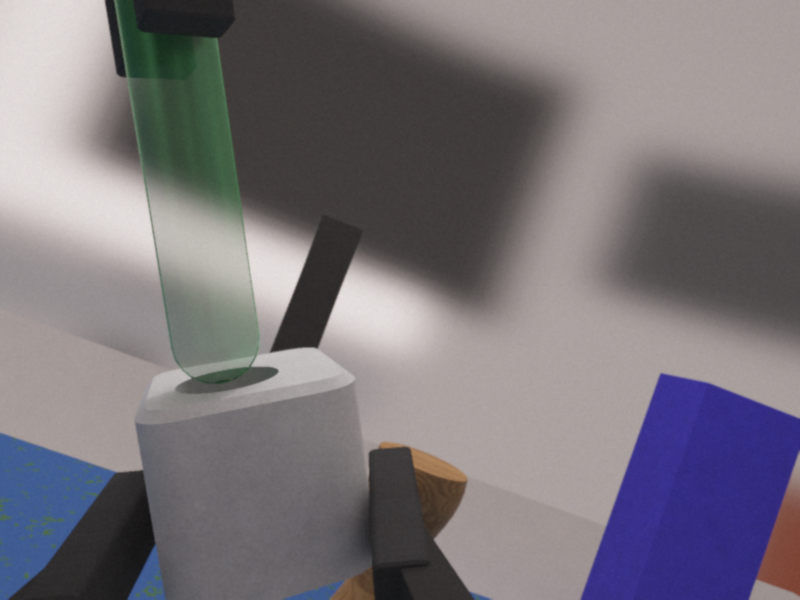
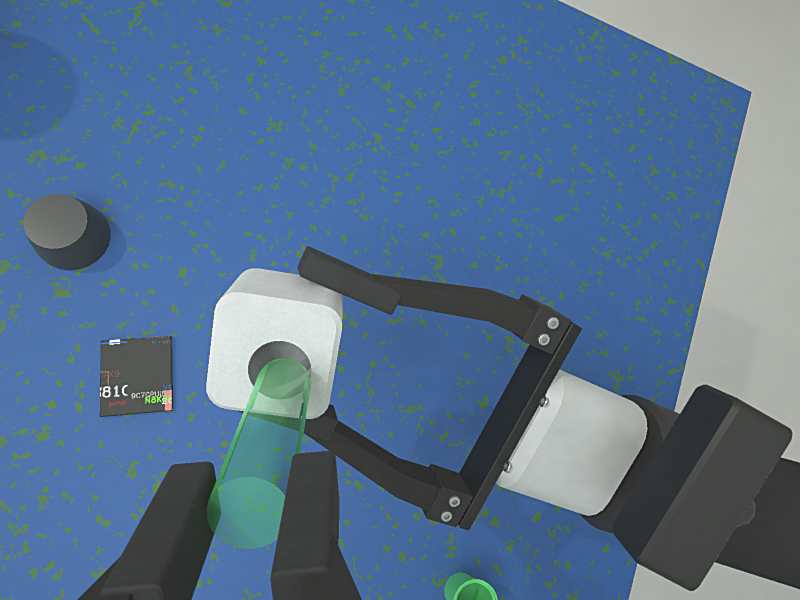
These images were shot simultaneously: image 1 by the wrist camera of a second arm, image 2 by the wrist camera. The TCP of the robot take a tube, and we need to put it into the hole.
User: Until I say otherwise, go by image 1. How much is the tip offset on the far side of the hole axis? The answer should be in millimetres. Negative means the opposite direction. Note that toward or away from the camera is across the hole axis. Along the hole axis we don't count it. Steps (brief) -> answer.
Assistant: Image 1: tip at (222, 381), hole at (228, 379)
Image 2: tip at (286, 374), hole at (279, 370)
Let g be the gap along the axis, d the offset away from image 1's camera, and s the offset to the right in image 1
s ≈ -1.2 mm
In image 1 it looks -0.4 mm out along the axis: 0.98 g + 0.2 d = -0.4
In image 2 it looks 2.7 mm across the axis (right is positive): -0.99 d - 0.12 s = 2.7
Solving: g = 0.1 mm, d = -2.6 mm
Answer: -2.6

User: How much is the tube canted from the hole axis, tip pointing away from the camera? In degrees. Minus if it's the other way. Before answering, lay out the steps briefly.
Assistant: If it were straight, the tube would be seen about 78° from end-on
It's seen about 78° from end-on
Its rear end leans 78 - 78 = 0°
Answer: 0

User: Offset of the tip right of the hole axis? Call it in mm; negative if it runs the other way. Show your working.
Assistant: Tip at (222, 381), hole at (228, 379)
Gap along the axis ≈ 0.1 mm
Pushed straight in, it lands at (222, 382)
Its miss has a component of 5.8 px left
Scale that way ≈ 4.84 px/mm
Offset = 5.8 / 4.84 = 1.2 mm
Answer: -1.2
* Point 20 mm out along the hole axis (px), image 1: (214, 288)
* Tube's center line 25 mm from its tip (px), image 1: (204, 265)
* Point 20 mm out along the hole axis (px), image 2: (272, 394)
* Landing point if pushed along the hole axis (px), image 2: (286, 374)

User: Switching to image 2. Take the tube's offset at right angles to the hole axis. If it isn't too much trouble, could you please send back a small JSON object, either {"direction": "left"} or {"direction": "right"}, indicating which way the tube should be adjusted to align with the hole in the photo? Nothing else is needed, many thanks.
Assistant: {"direction": "left"}

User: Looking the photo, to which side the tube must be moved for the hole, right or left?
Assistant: Left
